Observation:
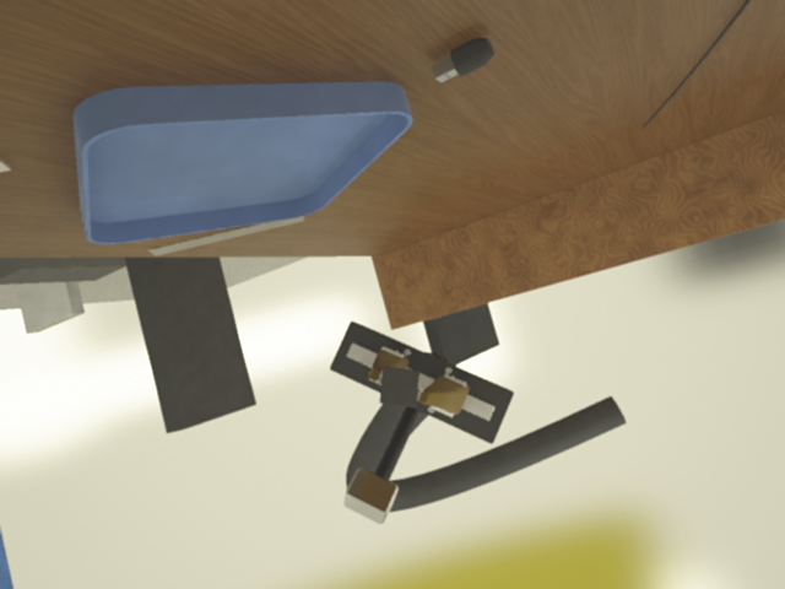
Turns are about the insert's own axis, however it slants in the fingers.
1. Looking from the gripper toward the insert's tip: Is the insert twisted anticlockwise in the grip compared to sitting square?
No
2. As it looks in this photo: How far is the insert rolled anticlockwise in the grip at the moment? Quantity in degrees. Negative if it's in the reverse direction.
17
